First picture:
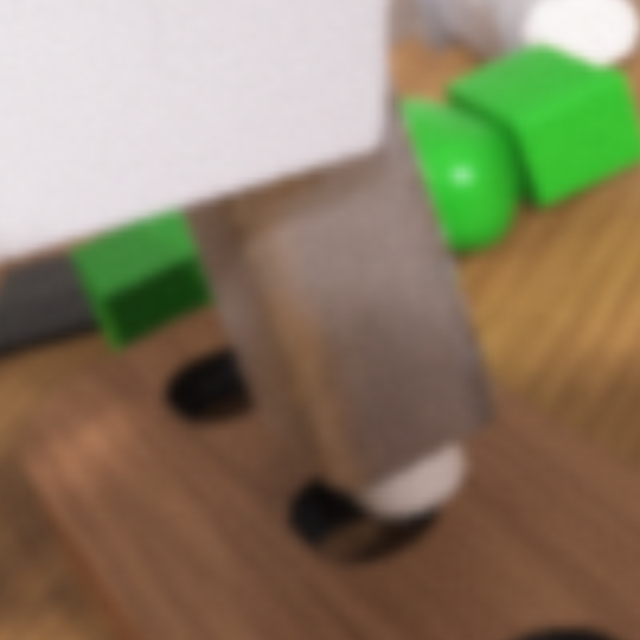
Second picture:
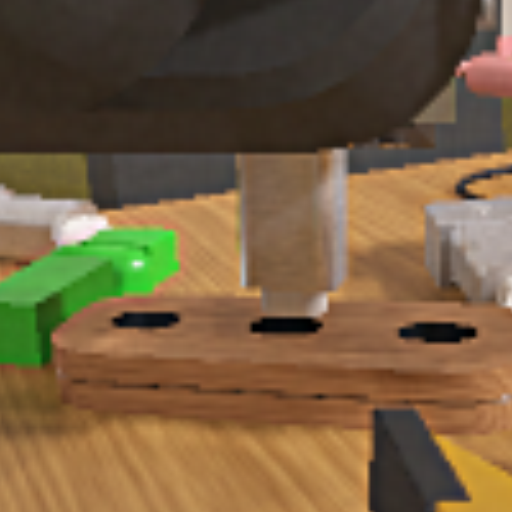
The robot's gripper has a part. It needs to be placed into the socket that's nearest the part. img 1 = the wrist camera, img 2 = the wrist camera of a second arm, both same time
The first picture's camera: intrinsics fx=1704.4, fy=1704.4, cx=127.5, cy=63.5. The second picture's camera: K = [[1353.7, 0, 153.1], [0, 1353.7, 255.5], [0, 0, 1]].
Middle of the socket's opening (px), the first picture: (360, 509)
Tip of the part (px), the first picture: (397, 469)
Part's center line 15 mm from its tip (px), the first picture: (341, 312)
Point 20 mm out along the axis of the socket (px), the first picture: (278, 296)
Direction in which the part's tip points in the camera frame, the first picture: [0.34, 0.88, 0.32]
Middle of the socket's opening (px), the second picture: (285, 325)
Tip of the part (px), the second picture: (294, 309)
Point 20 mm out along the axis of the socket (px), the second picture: (279, 228)
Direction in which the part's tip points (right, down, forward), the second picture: [0.05, 0.95, 0.29]
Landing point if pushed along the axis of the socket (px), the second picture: (294, 319)
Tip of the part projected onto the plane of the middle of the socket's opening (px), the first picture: (405, 490)
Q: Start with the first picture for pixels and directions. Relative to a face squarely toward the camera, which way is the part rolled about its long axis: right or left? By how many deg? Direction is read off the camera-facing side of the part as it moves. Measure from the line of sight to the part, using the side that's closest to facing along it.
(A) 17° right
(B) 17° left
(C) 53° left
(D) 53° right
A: A
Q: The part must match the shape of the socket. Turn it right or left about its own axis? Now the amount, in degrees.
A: Right, 1°
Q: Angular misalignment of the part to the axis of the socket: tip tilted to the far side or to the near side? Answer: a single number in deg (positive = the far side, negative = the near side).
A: 2
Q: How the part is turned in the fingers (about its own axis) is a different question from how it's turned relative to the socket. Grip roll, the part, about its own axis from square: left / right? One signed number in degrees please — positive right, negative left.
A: 0
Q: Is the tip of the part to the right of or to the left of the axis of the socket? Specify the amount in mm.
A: Right, 3.9 mm
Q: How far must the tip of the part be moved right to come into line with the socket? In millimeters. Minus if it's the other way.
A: -3.9
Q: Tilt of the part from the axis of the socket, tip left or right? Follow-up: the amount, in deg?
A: Left, 1°
